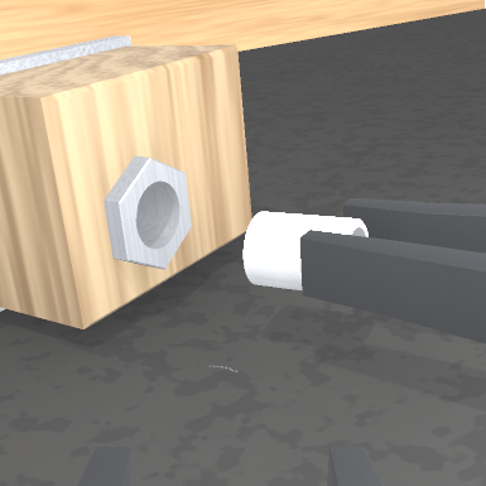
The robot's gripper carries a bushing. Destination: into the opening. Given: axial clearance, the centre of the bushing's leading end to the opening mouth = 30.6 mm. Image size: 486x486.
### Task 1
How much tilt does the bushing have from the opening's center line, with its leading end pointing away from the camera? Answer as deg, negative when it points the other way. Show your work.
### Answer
If it were straight, the bushing would be seen about 59° from end-on
It's seen about 63° from end-on
Its back end leans 63 - 59 = 4° away from the camera, so its leading end points toward the camera
Answer: -4
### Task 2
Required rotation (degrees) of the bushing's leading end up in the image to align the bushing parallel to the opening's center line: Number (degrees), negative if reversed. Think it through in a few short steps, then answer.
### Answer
Leading end at (260, 248)
10 mm back along its center line: (302, 252)
If it were straight, that would be at (300, 254)
The difference has a component of 2.3 px up in the image
At about 4.7 px/mm, that's 2.3 / 4.7 = 0.5 mm
Its back end leans asin(0.5 / 10) = 3° that way, so its leading end points down in the image
Answer: 3
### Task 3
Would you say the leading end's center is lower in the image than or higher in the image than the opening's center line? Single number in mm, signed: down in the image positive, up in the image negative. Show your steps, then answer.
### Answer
Leading end at (260, 248), opening at (158, 215)
Gap along the axis ≈ 30.6 mm
Pushed straight in, it lands at (154, 231)
Its miss has a component of 16.3 px down in the image
Scale that way ≈ 4.14 px/mm
Offset = 16.3 / 4.14 = 3.9 mm
Answer: 3.9
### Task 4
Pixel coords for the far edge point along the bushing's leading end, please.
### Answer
(276, 250)
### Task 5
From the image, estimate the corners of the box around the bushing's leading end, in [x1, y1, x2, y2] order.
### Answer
[243, 211, 276, 284]
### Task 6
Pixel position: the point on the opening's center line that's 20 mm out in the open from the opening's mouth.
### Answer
(226, 225)
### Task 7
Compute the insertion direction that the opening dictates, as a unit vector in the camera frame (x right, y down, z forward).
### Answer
[-0.82, -0.16, 0.55]
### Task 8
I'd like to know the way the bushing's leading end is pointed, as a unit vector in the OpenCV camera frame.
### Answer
[-0.87, -0.11, 0.48]
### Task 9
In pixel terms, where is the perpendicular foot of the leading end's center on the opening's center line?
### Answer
(265, 230)
